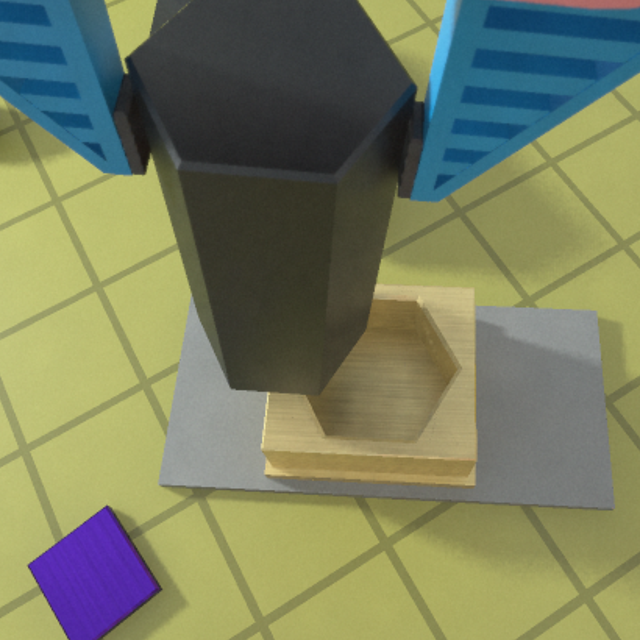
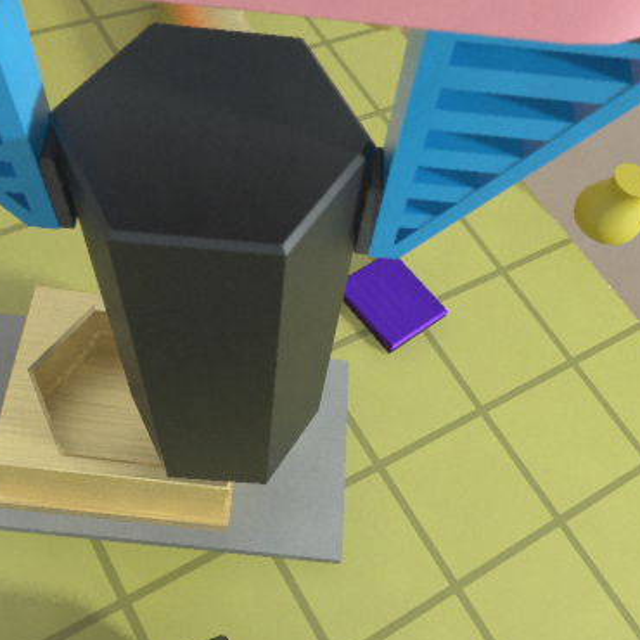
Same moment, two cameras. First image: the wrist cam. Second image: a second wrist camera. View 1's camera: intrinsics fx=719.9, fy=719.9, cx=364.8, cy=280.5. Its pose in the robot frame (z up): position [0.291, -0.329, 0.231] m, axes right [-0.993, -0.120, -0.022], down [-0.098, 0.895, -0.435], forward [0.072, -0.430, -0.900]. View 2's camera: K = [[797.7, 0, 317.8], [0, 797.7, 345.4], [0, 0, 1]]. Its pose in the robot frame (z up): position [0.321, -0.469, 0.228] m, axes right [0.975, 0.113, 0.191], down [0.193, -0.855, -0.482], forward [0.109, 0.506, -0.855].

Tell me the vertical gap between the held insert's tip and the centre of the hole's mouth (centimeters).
0.8 cm

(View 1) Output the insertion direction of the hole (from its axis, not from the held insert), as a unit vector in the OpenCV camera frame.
[0.02, 0.44, 0.90]

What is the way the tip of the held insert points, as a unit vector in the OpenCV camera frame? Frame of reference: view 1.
[-0.08, 0.46, 0.88]

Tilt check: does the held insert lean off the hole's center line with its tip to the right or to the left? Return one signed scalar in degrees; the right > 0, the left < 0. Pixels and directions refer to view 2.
+6

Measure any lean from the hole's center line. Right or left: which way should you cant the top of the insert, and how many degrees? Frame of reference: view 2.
Right, 6 degrees

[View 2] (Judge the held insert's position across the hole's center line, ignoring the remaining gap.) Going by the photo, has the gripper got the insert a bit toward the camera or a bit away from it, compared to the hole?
A bit toward the camera, 8 mm.

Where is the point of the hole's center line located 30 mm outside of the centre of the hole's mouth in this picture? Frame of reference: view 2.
[125, 314]

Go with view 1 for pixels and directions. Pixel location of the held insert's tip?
[282, 324]

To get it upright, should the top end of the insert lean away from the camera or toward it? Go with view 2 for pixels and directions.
away

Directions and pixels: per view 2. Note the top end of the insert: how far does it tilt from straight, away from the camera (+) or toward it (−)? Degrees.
-2°

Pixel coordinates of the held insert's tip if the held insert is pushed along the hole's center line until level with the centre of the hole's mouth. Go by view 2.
[222, 419]

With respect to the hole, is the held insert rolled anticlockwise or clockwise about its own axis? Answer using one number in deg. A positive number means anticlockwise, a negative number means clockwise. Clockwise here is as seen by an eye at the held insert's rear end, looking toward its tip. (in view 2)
0

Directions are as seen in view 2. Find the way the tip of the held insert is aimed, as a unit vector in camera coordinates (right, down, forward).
[-0.08, 0.46, 0.88]

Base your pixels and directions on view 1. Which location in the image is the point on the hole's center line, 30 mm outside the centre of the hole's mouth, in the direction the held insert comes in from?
[371, 317]

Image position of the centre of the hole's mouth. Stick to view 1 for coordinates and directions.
[373, 364]

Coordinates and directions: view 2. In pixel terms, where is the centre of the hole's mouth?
[127, 382]

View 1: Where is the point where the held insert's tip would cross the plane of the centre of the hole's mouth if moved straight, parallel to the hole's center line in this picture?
[286, 336]

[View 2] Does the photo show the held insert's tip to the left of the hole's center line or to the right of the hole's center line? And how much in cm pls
right, 2.2 cm

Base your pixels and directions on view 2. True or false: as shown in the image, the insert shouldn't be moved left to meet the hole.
False

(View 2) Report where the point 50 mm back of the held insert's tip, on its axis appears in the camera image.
[220, 284]

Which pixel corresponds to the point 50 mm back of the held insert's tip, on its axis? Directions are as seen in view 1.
[278, 213]

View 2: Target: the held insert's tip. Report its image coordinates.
[225, 404]
